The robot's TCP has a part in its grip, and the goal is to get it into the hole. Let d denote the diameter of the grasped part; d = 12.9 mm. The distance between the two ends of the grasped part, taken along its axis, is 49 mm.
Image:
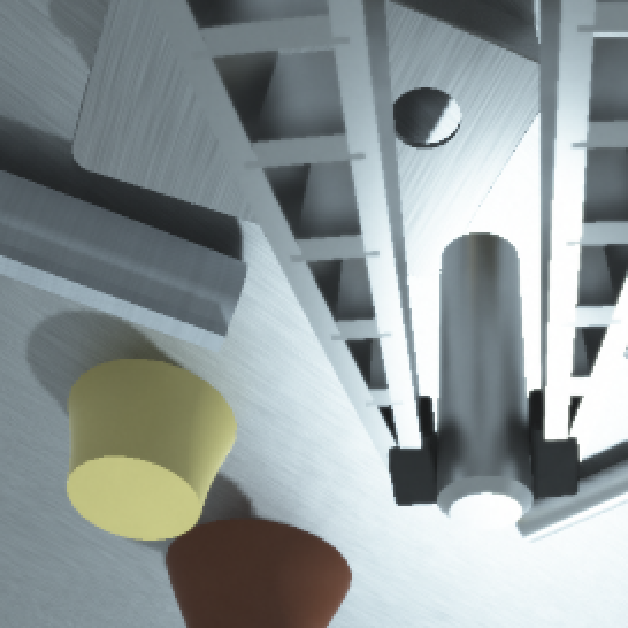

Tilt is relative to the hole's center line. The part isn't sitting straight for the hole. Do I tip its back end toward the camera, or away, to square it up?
Toward
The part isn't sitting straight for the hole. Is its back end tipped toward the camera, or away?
Away
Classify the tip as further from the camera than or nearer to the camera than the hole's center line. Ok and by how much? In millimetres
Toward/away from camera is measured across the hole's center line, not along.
1 mm further
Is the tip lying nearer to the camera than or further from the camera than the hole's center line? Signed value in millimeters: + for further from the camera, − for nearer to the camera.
1
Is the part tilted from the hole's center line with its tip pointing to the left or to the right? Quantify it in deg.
1.1 deg right
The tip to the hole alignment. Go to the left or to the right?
Left
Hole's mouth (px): (425, 118)
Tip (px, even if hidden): (479, 253)
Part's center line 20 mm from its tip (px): (481, 346)
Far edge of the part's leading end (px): (479, 273)
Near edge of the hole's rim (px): (424, 87)
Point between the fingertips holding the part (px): (485, 482)
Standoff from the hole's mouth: 42 mm
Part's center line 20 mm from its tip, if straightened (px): (484, 338)
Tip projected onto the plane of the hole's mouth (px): (473, 121)
